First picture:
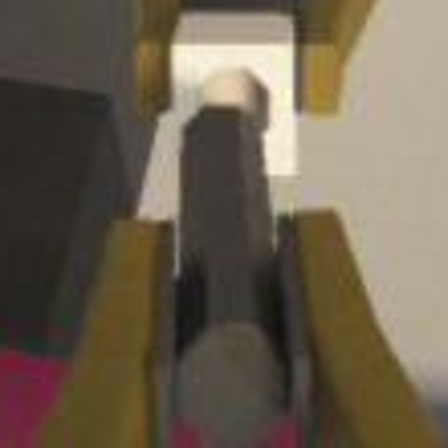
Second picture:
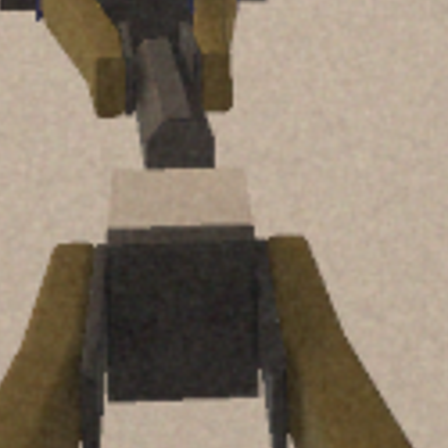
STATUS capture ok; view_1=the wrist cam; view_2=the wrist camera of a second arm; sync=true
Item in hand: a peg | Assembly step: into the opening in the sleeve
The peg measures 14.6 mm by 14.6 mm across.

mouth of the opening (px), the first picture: [232, 108]
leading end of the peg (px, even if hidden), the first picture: [221, 143]
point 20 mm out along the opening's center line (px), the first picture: [225, 153]
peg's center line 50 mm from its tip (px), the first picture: [229, 339]
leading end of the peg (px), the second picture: [180, 156]
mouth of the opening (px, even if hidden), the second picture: [180, 236]
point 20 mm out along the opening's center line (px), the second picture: [178, 179]
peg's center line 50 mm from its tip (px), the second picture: [159, 77]
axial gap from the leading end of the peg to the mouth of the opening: 23.3 mm
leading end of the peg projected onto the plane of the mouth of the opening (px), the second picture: [182, 220]
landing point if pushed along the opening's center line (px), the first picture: [230, 92]
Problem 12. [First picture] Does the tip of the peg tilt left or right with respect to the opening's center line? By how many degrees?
left, 6.1 degrees
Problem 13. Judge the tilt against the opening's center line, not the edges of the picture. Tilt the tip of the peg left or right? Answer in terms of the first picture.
Right
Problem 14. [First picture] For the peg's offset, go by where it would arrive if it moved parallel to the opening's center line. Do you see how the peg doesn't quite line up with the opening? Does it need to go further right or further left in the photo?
It needs to go further right.
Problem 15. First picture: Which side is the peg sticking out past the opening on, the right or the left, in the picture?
left
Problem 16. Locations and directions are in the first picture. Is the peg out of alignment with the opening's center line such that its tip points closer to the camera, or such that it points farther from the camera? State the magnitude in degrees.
closer, 3.4 degrees
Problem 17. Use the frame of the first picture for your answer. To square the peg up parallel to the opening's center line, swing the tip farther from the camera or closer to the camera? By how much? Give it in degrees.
farther, 3.4 degrees
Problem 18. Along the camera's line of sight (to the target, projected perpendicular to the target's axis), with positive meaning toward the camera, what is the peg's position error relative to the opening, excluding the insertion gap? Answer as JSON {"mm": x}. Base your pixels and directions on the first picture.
{"mm": 2.8}
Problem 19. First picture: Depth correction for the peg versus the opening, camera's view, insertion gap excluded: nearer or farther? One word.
farther
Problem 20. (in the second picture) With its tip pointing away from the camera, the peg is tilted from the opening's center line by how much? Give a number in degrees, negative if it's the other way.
-4.5
